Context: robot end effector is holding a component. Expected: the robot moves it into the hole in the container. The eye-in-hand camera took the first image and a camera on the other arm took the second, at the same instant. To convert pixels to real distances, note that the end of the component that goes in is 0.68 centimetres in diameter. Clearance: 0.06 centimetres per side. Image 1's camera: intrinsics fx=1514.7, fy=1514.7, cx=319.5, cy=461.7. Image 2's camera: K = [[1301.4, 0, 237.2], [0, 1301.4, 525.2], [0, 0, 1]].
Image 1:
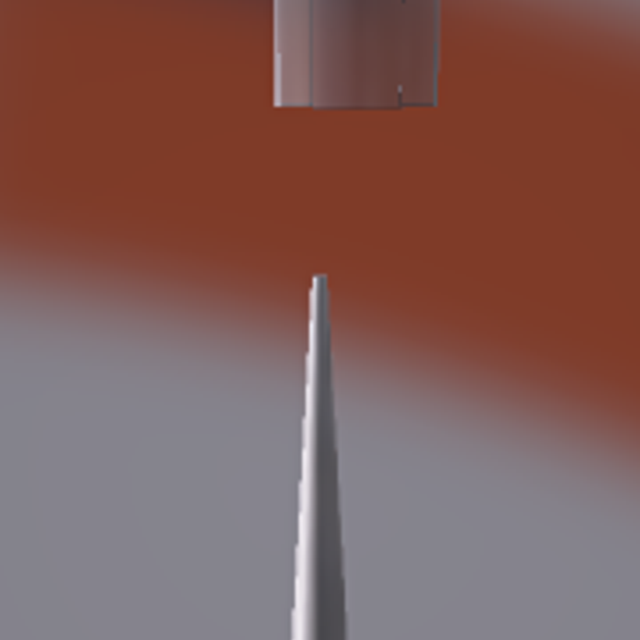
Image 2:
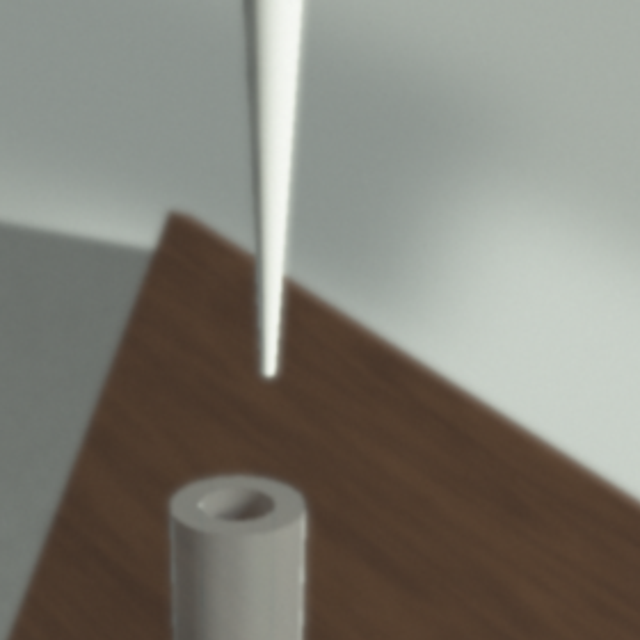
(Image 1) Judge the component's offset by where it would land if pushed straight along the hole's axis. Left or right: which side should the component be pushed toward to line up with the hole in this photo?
right
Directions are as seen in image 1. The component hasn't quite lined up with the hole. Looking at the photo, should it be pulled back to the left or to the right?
It should be pulled back to the right.
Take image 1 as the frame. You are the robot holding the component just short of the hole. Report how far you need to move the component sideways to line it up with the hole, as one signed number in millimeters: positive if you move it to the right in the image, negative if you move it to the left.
+3.3 mm
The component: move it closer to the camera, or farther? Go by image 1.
Closer
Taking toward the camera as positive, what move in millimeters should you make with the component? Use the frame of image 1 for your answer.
0.9 mm
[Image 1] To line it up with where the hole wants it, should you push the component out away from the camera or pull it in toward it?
Pull in
